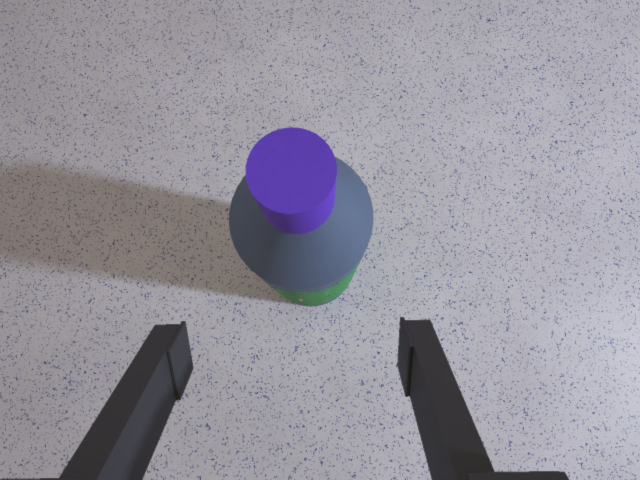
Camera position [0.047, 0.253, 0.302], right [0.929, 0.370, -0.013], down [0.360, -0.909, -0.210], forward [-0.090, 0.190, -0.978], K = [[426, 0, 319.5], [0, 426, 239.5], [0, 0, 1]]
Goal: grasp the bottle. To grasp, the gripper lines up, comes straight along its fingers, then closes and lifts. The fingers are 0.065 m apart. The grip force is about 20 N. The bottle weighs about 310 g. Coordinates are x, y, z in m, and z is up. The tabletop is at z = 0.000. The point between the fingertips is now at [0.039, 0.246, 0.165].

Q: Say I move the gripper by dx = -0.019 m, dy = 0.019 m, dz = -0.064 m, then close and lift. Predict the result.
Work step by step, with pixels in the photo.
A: Open fingertips: [213, 286] and [350, 283]
Their height above the table: 0.101 m
Way in: a finger hits the bottle at [351, 270].
Answer: A finger hits the bottle on the way in.
